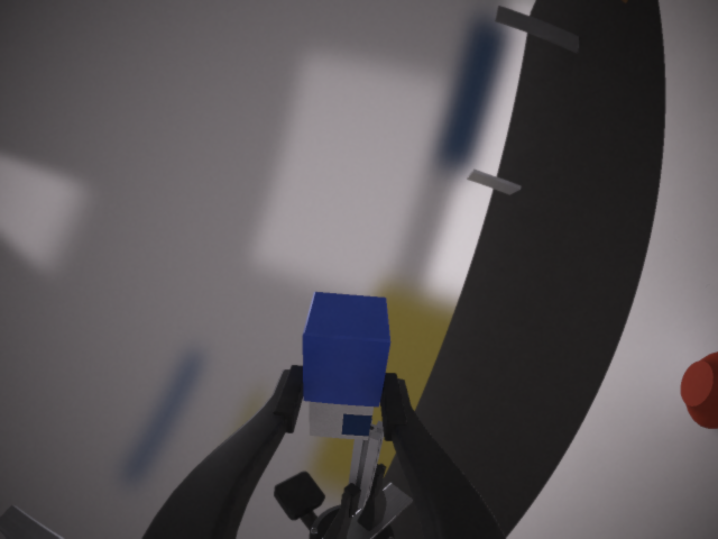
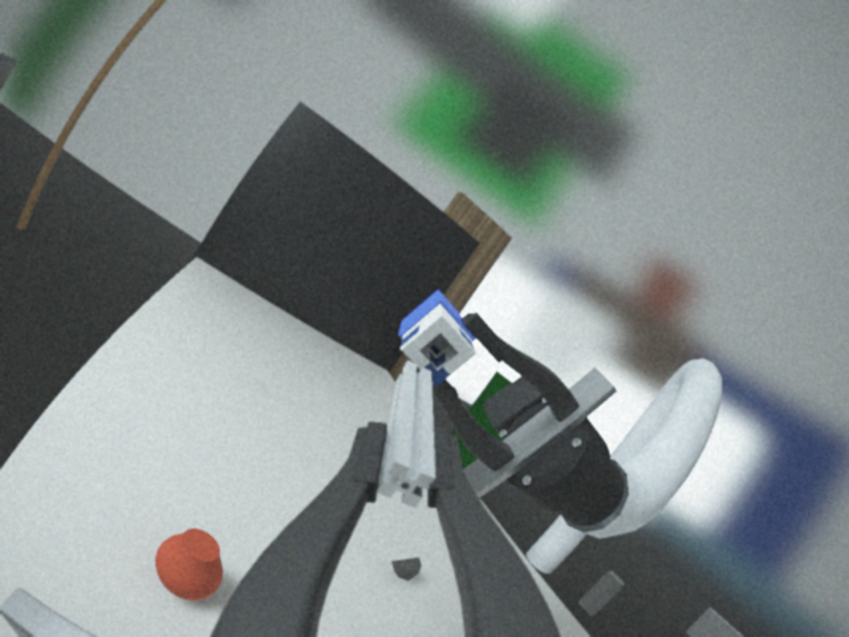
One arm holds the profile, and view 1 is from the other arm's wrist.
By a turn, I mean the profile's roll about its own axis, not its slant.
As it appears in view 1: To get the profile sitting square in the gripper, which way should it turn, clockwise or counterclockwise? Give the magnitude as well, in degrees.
Clockwise, 22°
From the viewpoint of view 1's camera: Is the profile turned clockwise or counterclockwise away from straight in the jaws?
Counterclockwise
